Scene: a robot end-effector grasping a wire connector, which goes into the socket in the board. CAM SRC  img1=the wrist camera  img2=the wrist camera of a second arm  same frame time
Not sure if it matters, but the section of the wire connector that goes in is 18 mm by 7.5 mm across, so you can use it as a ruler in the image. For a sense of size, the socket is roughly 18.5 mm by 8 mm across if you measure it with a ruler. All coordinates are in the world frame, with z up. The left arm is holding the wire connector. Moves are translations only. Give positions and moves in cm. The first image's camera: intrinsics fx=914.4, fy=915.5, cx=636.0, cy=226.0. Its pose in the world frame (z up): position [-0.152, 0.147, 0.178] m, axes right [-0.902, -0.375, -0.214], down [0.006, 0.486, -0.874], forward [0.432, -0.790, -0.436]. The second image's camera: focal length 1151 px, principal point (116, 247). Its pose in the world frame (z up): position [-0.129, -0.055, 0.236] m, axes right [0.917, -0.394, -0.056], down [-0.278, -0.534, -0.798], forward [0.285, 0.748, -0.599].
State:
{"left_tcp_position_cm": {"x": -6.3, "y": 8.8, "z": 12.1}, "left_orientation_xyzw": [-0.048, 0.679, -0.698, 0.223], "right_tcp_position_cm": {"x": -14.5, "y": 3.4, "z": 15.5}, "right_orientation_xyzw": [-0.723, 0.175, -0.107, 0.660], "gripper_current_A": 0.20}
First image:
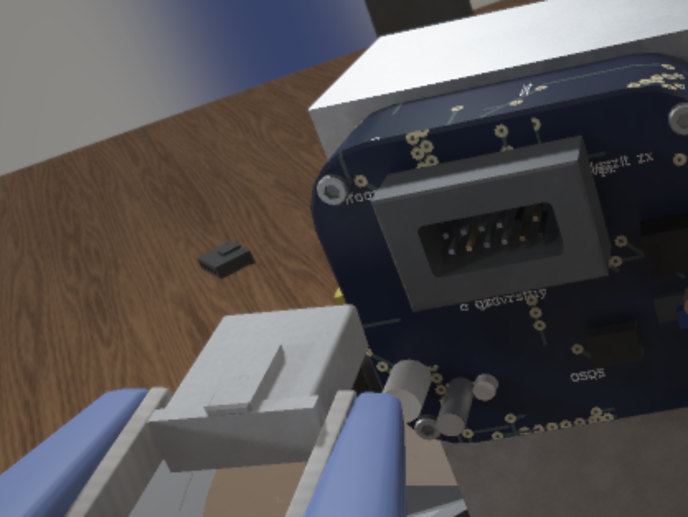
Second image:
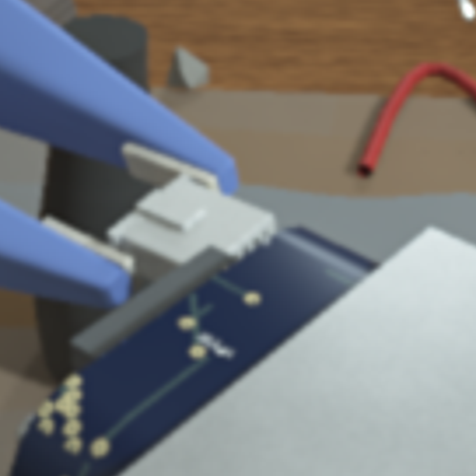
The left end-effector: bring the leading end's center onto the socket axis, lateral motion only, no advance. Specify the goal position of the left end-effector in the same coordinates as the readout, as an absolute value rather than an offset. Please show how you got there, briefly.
Now at {"x": -6.3, "y": 8.8, "z": 12.1}
Move by {"x": -2.6, "y": -1.0, "z": 0.5}
x: -6.3 - 2.6 = -8.9
y: 8.8 - 1.0 = 7.8
z: 12.1 + 0.5 = 12.6
=> {"x": -8.9, "y": 7.8, "z": 12.6}
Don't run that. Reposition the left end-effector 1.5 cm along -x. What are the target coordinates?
{"x": -7.8, "y": 8.8, "z": 12.1}
